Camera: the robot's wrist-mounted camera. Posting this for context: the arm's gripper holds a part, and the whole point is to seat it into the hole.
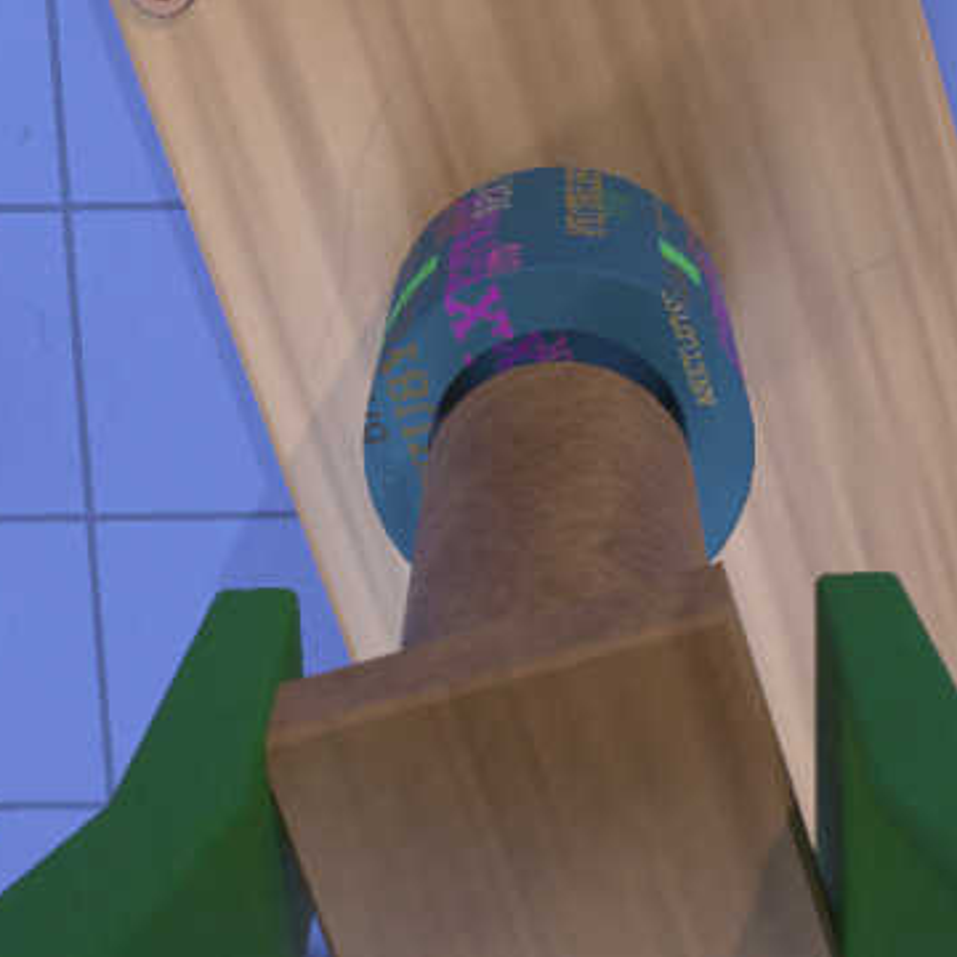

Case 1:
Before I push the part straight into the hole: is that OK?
Yes. It's lined up and straight, so guide it straight in.
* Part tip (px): [559, 488]
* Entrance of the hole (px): [559, 453]
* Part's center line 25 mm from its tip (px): [559, 651]
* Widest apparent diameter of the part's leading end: 270 px
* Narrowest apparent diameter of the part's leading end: 248 px
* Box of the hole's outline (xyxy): [428, 329, 689, 572]
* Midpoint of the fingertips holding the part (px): [561, 740]
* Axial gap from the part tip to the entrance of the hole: 7 mm
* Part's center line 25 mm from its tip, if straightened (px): [559, 651]
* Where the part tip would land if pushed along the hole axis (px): [558, 452]
